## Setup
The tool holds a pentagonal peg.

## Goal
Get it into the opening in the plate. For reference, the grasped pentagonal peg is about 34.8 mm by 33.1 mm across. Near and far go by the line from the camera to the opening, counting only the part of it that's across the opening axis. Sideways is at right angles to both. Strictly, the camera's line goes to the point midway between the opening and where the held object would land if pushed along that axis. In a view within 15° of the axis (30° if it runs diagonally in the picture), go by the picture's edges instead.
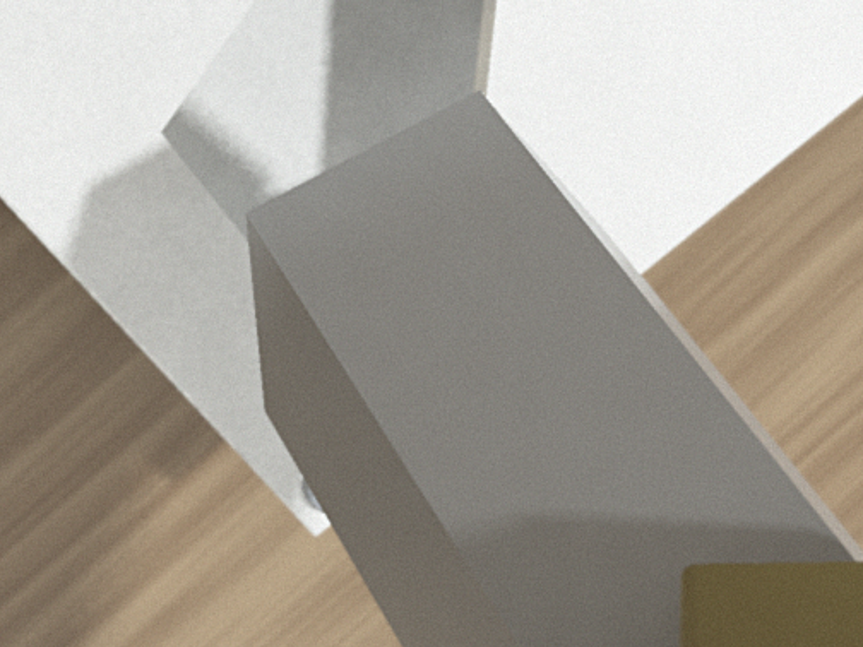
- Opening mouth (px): [348, 117]
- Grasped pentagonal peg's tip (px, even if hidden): [412, 267]
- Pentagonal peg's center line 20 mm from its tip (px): [511, 410]
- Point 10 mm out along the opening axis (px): [394, 162]
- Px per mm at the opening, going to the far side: 9.1
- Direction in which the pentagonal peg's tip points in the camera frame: [-0.49, -0.69, 0.53]
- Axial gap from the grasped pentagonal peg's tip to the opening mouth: 23 mm
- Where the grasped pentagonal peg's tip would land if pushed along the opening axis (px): [301, 154]
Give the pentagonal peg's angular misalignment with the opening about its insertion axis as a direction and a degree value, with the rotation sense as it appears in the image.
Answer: clockwise 26 deg
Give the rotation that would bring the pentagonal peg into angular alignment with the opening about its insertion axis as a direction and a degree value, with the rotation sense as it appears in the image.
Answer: anticlockwise 26 deg
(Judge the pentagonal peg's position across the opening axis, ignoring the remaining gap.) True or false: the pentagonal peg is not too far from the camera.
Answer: True
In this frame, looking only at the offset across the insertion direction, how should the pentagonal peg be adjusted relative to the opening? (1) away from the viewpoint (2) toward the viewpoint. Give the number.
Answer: 1
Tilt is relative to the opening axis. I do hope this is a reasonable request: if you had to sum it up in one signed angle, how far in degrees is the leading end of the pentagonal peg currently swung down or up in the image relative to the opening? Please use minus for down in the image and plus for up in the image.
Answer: +7°
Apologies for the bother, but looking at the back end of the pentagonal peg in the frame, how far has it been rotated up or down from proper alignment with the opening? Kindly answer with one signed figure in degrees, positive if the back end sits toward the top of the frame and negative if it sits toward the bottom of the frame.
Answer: -7°
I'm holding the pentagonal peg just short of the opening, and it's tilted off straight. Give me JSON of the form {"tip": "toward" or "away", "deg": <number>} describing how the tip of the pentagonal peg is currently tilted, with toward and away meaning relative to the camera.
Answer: {"tip": "toward", "deg": 5}
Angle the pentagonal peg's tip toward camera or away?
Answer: away
